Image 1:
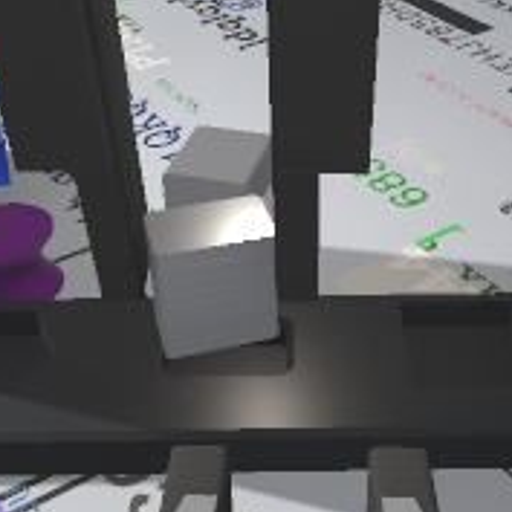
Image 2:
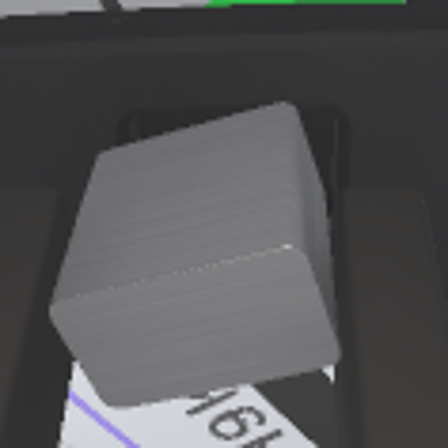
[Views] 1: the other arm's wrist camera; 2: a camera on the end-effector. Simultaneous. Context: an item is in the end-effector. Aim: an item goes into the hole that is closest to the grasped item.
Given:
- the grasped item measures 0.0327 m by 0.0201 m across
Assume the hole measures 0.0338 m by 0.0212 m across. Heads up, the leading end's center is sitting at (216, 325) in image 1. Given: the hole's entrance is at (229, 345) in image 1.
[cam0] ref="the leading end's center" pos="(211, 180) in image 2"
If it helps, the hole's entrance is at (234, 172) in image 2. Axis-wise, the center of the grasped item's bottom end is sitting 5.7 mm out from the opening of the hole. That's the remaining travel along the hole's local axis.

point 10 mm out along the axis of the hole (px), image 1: (227, 319)
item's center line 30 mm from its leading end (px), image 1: (210, 242)
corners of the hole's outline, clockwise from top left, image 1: (174, 321), (286, 320), (287, 370), (167, 371)
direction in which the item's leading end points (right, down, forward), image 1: [0.00, 0.80, 0.60]
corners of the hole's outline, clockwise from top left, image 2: (125, 119), (338, 113), (336, 222), (139, 227)
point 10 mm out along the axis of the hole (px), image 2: (232, 206)
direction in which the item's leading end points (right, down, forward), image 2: [0.01, -0.51, 0.86]
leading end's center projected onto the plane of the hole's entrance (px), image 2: (213, 161)
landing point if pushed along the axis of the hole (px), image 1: (217, 340)

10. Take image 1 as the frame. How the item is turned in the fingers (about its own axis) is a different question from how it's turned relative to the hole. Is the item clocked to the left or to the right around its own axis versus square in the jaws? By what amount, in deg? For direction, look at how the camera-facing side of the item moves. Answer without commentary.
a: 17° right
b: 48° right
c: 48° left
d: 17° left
a

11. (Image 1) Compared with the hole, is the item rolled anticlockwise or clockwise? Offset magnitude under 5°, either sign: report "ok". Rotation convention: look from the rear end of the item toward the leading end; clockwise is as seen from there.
anticlockwise

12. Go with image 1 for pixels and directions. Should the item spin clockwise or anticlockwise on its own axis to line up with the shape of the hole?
clockwise

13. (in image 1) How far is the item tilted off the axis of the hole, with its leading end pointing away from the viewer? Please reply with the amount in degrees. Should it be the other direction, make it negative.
0

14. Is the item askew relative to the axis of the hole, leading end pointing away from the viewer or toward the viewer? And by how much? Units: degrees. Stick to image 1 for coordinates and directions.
0°

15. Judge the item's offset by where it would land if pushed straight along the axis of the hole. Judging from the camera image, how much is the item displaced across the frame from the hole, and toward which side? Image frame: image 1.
3.2 mm toward the left

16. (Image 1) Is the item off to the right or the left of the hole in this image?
The left

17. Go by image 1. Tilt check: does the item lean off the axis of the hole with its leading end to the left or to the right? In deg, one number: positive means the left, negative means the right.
0

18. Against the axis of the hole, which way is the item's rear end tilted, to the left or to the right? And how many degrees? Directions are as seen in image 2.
0°
